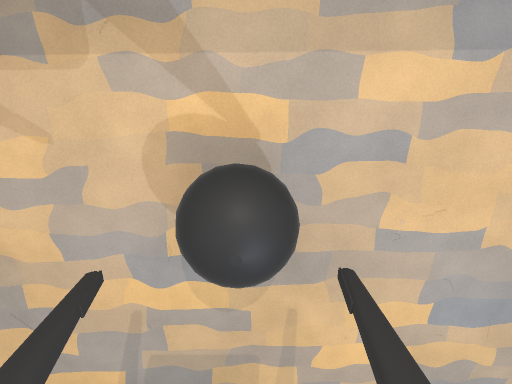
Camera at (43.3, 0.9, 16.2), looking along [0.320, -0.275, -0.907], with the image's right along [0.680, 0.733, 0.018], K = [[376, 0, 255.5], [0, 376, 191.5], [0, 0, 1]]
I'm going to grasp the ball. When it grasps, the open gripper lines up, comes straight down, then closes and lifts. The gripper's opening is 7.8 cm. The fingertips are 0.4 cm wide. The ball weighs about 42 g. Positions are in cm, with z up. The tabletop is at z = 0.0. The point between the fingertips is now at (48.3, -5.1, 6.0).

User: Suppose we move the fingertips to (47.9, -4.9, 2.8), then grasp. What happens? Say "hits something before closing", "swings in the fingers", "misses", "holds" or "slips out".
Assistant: holds

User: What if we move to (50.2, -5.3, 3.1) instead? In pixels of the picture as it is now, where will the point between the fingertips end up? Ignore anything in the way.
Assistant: (255, 261)
